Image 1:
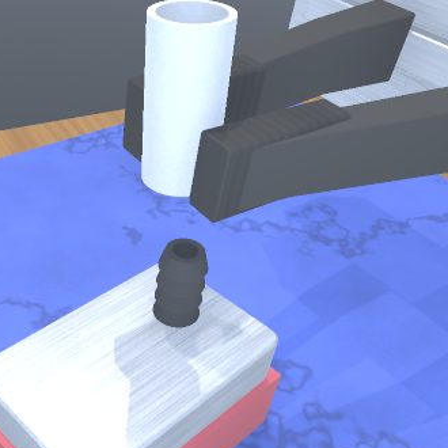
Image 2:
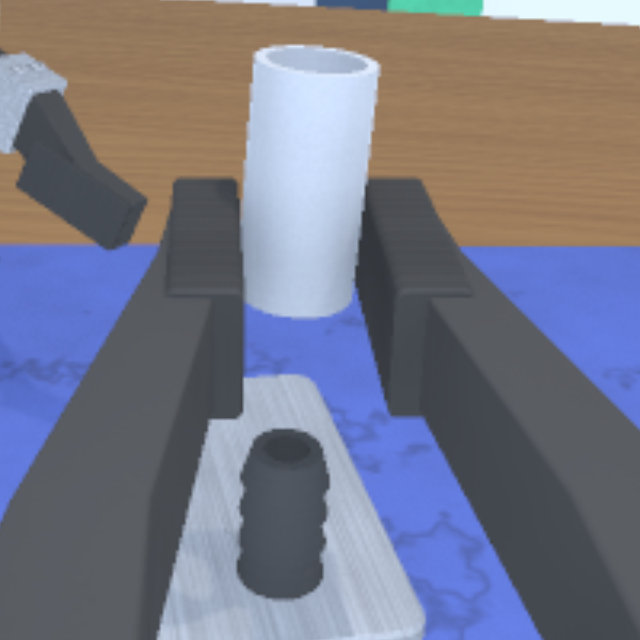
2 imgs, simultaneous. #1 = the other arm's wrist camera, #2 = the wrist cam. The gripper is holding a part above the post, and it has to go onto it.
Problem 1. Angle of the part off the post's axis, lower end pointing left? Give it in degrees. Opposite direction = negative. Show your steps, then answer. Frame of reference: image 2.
Lower end at (293, 292)
30 mm back along its center line: (312, 106)
If it were straight, that would be at (304, 107)
The difference has a component of 7.9 px right
At about 6.87 px/mm, that's 7.9 / 6.87 = 1.1 mm
Its upper end leans asin(1.1 / 30) = 2° that way, so its lower end points left
So: 2

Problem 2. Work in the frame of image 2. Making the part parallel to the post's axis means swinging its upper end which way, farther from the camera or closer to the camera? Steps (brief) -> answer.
Lower end at (293, 292)
30 mm back along its center line: (312, 106)
If it were straight, that would be at (304, 107)
The difference has a component of 1.7 px farther from the camera
At about 2.05 px/mm, that's 1.7 / 2.05 = 0.8 mm
Its upper end leans asin(0.8 / 30) = 2° that way, so its lower end points closer to the camera
So: Closer

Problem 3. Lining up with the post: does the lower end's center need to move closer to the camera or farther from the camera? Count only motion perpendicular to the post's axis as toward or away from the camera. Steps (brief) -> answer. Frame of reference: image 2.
Image 2: lower end at (293, 292), post at (287, 448)
Image 1: lower end at (178, 177), post at (185, 250)
Let g be the gap along the axis, d the offset away from image 2's camera, and s the offset to the right in image 2
s ≈ -0.4 mm
In image 2 it looks 23.4 mm out along the axis: 0.82 g + 0.57 d = 23.4
In image 1 it looks 17.1 mm out along the axis: 0.8 g - 0.36 d + 0.48 s = 17.1
Solving: g = 24.3 mm, d = 6.0 mm
So: Closer
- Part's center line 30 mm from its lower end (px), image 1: (189, 48)
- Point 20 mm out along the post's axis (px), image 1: (195, 187)
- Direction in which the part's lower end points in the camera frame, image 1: [0.00, 0.72, 0.69]
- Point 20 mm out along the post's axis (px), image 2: (293, 336)
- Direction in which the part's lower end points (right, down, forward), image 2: [-0.08, 0.95, 0.32]
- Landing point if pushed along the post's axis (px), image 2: (285, 427)
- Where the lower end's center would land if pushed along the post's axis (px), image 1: (168, 256)
